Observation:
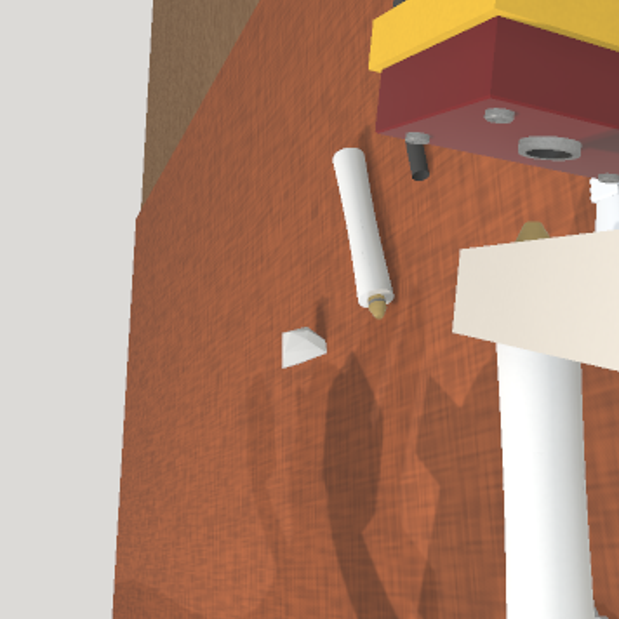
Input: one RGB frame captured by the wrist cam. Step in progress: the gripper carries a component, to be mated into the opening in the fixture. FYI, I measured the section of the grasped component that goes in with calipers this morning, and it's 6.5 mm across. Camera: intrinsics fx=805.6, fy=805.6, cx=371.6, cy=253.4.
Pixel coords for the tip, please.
[532, 223]

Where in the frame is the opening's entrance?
[548, 154]

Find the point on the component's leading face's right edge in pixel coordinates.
[541, 223]

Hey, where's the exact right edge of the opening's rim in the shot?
[571, 155]

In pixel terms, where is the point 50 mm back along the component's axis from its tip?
[547, 558]

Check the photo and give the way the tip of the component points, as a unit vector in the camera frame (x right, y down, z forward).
[0.01, -0.97, 0.25]

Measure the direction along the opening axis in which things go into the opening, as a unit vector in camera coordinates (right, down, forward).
[0.10, -0.99, 0.06]

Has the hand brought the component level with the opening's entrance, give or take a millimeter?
No

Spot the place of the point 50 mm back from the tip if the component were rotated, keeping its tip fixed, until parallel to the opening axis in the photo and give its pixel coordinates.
[503, 543]

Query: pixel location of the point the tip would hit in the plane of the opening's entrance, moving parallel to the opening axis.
[539, 148]

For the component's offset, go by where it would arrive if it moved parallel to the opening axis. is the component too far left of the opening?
yes

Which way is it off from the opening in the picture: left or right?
Left

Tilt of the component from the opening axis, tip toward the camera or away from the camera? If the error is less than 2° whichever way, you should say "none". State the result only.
Away

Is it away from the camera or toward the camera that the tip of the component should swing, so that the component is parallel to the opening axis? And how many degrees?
Toward, 10°

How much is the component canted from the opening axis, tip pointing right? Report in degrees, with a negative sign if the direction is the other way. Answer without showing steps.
-7
